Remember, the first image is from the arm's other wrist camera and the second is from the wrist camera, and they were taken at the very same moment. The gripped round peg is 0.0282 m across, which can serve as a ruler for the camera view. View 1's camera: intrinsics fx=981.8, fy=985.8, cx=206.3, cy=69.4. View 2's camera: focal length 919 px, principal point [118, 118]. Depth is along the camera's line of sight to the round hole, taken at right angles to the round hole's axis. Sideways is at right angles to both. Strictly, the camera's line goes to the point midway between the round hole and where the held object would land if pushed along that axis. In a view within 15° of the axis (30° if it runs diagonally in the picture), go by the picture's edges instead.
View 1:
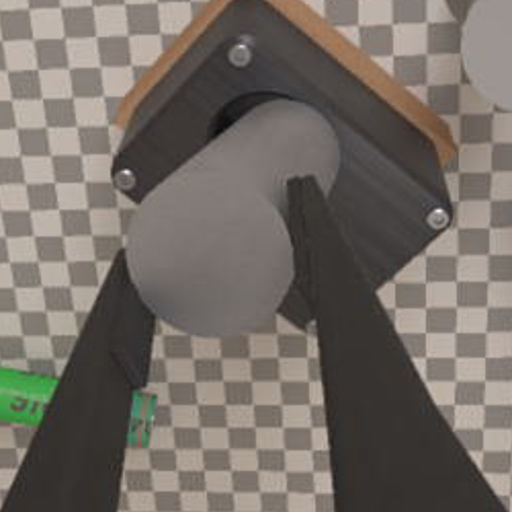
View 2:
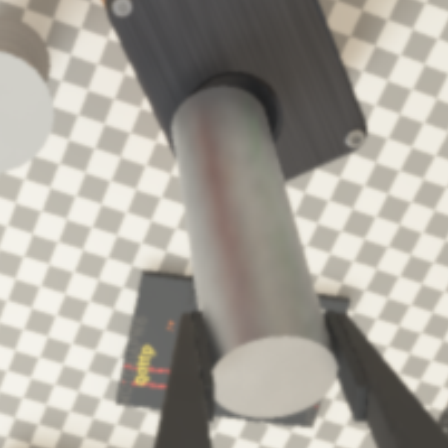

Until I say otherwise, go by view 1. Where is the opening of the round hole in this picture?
[265, 147]

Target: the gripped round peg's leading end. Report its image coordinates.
[284, 154]

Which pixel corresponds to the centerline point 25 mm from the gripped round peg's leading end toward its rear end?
[269, 174]

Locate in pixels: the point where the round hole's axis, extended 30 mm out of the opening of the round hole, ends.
[260, 203]

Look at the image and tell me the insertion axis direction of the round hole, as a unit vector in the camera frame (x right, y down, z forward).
[0.09, -0.37, 0.93]

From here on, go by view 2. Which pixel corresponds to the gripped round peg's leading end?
[218, 125]

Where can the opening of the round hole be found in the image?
[232, 121]

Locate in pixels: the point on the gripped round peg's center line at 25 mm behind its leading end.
[230, 180]

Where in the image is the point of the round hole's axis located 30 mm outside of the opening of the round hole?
[250, 158]

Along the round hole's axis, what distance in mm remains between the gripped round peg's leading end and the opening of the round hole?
6.6 mm

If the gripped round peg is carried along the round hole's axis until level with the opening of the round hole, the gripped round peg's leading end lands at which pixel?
[215, 118]

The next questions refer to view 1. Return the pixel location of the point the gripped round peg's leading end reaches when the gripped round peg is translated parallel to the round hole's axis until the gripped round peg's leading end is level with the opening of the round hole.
[284, 143]

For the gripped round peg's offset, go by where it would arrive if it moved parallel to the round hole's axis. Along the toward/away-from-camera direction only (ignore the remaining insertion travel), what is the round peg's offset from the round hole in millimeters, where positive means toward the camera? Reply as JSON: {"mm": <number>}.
{"mm": 1.4}

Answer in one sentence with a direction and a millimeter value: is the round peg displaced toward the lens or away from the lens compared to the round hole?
It is displaced 1.4 mm toward the lens.

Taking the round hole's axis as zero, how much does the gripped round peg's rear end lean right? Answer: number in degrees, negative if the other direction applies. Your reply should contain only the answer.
-8

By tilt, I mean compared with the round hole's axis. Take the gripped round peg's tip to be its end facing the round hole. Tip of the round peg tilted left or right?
Right

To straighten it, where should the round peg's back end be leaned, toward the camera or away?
It should be leaned away from the camera.
